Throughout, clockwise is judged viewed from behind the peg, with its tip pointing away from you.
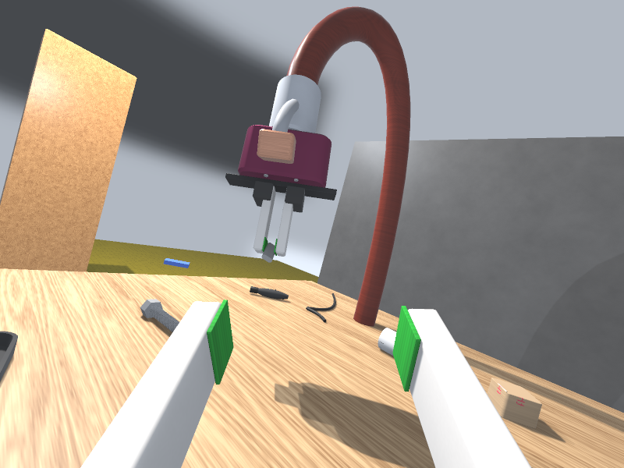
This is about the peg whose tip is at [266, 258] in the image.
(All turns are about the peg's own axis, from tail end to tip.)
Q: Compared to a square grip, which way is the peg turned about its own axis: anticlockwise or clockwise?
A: anticlockwise
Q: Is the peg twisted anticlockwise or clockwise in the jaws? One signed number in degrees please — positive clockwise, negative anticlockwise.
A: -28
